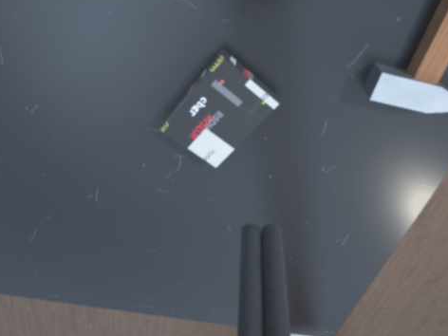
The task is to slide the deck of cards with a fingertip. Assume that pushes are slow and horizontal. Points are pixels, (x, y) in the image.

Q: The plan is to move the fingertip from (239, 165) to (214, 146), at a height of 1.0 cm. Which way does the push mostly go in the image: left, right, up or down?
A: left

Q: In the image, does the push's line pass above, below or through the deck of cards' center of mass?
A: Below it

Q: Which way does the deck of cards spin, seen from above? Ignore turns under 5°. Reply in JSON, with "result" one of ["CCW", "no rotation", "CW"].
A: {"result": "CW"}
